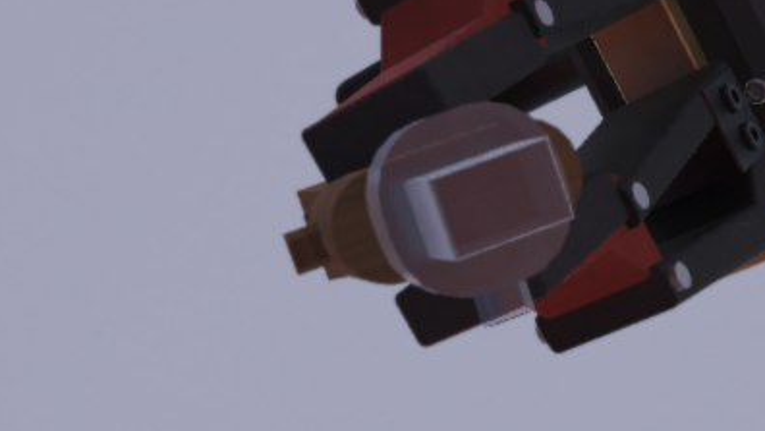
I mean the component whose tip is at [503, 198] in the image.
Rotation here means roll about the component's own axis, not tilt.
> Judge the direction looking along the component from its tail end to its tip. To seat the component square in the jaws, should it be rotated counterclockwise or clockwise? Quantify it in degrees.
10° clockwise
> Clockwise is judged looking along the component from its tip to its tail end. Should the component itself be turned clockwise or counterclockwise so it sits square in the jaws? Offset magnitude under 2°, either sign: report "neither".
counterclockwise
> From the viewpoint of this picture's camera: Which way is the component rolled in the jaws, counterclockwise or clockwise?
clockwise
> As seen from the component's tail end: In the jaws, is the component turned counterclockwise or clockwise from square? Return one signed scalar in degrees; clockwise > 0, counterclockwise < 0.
-10
